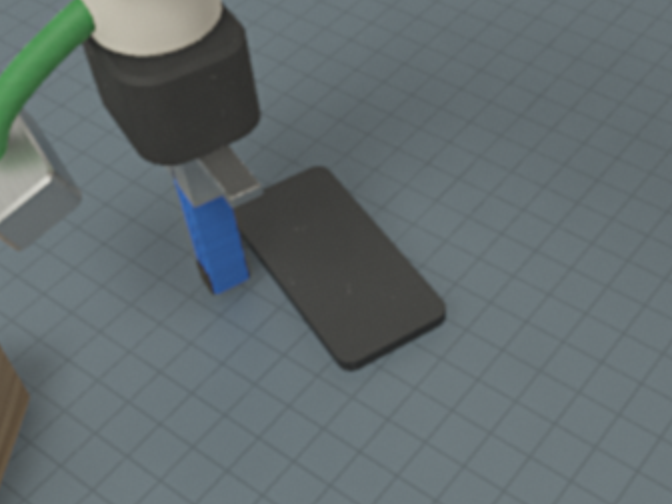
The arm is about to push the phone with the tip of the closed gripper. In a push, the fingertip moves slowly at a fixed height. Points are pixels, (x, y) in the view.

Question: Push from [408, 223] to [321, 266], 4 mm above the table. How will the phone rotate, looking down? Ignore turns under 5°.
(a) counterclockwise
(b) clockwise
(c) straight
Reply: c
